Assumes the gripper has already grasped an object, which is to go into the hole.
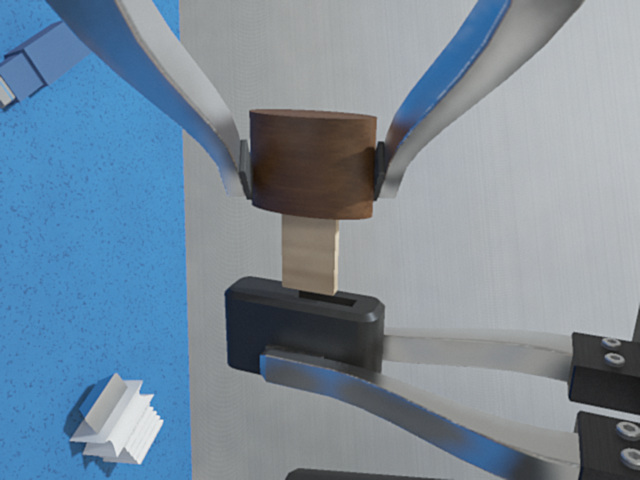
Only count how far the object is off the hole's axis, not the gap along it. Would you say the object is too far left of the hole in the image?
Yes

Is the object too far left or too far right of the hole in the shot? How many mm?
Left, 4 mm

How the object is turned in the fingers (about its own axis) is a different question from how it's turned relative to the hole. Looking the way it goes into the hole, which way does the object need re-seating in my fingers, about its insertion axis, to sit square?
Counterclockwise

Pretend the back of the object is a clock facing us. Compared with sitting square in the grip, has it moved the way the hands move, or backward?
It has moved the way the hands move, 21.5°.
